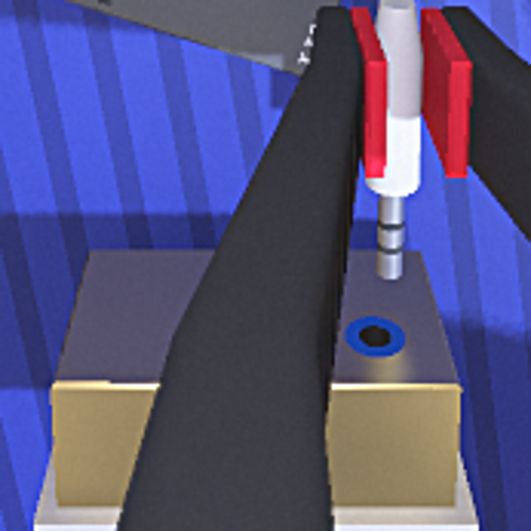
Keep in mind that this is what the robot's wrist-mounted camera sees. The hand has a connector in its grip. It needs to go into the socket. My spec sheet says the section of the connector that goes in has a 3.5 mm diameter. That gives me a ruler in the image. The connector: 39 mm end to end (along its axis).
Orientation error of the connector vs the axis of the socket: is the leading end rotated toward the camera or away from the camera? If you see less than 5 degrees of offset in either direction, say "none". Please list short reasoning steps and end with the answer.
Leading end at (388, 274)
30 mm back along its center line: (395, 71)
If it were straight, that would be at (395, 71)
The difference has a component of 0.2 px away from the camera
At about 3.09 px/mm, that's 0.2 / 3.09 = 0.1 mm
Its back end leans asin(0.1 / 30) = 0° that way
=> none

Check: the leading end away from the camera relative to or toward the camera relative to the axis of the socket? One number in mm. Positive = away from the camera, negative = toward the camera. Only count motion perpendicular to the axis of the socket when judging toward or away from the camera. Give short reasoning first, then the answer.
Leading end at (388, 274), socket at (375, 336)
Gap along the axis ≈ 3.9 mm
Pushed straight in, it lands at (388, 299)
Its miss has a component of 38.3 px away from the camera
Scale that way ≈ 4.82 px/mm
Offset = 38.3 / 4.82 = 7.9 mm
=> 7.9
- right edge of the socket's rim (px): (391, 338)
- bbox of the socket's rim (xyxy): [358, 325, 391, 347]
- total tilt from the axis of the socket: 0 degrees
